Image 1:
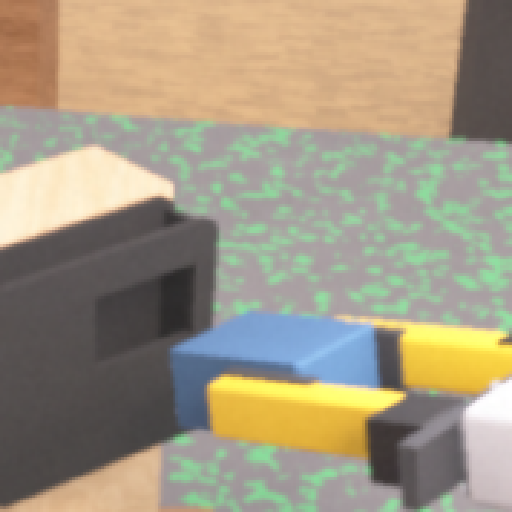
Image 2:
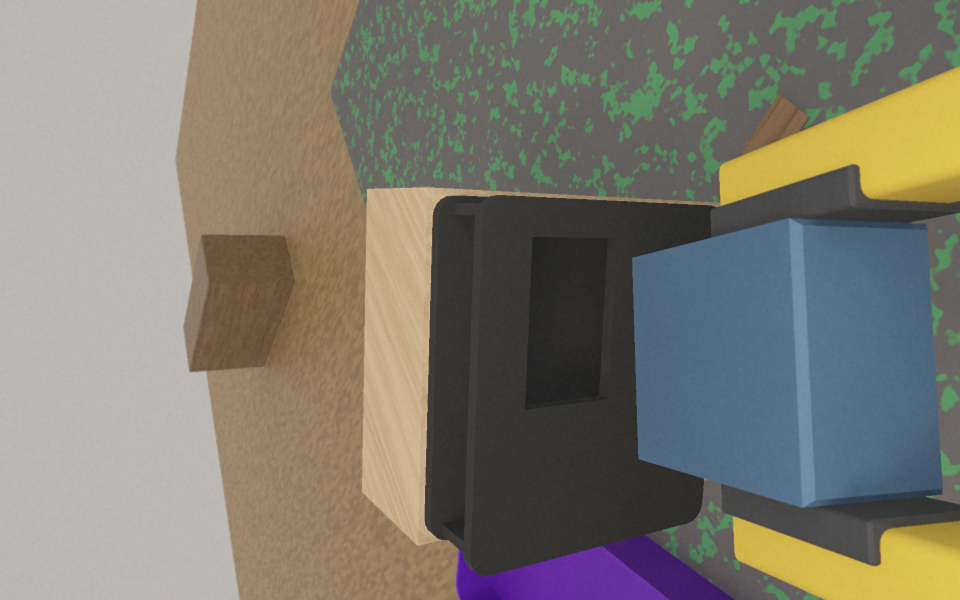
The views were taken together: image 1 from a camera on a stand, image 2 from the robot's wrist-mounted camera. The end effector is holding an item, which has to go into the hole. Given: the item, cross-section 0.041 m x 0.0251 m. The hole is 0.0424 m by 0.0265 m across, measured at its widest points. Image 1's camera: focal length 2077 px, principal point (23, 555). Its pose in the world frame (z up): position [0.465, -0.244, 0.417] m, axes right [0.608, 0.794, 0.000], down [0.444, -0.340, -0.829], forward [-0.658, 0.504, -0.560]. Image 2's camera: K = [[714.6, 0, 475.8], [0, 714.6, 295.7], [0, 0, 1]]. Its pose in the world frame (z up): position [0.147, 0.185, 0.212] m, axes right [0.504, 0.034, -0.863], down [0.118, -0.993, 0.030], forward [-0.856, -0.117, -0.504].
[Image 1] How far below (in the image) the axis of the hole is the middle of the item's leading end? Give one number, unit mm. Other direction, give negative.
3.5
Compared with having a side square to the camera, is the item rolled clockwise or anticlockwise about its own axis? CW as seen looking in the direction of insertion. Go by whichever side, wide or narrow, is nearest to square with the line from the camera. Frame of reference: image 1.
Anticlockwise
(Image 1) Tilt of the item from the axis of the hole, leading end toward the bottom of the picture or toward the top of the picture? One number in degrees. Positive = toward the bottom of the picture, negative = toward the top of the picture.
18
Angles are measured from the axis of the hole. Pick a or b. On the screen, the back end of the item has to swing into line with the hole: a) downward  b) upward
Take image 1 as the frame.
a
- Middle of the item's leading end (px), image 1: (211, 367)
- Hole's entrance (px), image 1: (145, 316)
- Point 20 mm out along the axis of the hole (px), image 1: (185, 339)
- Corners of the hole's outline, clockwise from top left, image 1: (95, 298), (195, 262), (191, 334), (94, 371)
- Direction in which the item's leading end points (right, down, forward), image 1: [-0.73, -0.16, 0.66]
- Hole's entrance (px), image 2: (572, 322)
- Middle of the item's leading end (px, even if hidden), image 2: (685, 356)
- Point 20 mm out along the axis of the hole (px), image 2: (626, 335)
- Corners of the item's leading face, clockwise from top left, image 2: (634, 264), (728, 266), (735, 445), (640, 451)
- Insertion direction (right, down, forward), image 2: [-0.50, -0.12, 0.86]
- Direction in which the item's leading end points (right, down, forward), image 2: [-0.28, 0.07, 0.96]
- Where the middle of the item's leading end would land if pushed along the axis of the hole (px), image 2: (580, 329)
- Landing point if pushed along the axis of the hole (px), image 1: (139, 326)
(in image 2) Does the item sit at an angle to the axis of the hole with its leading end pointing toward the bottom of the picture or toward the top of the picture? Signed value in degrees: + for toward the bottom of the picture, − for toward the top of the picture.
7
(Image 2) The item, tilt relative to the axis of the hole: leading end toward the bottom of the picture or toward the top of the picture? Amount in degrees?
Down, 7°
